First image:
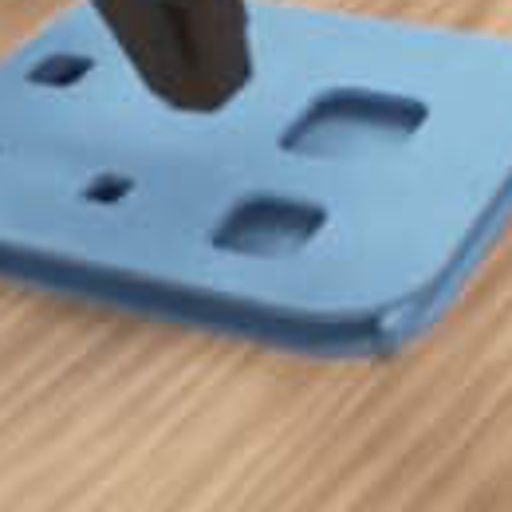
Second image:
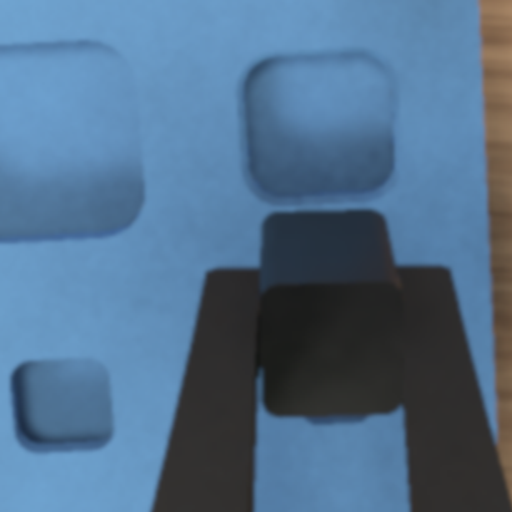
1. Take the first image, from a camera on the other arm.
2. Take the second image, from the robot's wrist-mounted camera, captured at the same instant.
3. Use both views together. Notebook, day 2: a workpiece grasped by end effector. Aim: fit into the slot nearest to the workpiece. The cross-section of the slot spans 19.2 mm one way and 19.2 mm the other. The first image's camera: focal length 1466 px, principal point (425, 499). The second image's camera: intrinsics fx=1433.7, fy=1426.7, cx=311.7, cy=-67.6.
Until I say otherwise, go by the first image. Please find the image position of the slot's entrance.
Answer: (268, 223)

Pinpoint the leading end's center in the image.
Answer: (205, 85)

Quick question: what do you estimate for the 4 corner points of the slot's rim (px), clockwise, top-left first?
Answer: (249, 187), (335, 205), (288, 262), (199, 242)

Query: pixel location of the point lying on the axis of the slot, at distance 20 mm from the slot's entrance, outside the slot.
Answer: (251, 131)

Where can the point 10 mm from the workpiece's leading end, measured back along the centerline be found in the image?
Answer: (194, 34)

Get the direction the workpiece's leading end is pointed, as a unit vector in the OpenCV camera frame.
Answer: [0.09, 0.68, 0.73]

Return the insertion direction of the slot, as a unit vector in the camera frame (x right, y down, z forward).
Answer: [0.07, 0.70, 0.71]

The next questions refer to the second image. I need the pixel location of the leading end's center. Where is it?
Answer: (324, 269)

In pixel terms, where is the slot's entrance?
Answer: (319, 127)

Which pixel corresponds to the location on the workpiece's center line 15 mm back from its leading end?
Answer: (329, 327)

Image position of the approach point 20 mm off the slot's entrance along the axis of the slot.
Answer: (320, 178)

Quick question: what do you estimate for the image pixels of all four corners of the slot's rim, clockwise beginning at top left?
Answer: (240, 60), (389, 51), (397, 193), (250, 202)

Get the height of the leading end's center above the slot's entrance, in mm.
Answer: 27.7

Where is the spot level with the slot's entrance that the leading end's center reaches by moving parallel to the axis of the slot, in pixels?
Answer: (323, 186)

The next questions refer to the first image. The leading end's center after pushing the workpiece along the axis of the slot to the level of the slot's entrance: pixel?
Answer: (231, 215)

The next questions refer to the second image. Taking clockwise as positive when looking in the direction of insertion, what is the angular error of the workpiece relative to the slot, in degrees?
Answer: 2°

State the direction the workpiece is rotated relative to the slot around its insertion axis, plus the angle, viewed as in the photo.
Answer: clockwise, 2°

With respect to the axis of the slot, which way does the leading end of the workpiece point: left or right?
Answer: left

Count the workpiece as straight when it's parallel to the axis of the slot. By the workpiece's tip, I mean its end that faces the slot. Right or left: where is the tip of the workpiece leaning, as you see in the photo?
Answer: left

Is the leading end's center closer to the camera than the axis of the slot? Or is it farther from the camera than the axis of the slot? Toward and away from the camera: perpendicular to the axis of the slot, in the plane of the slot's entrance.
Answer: farther
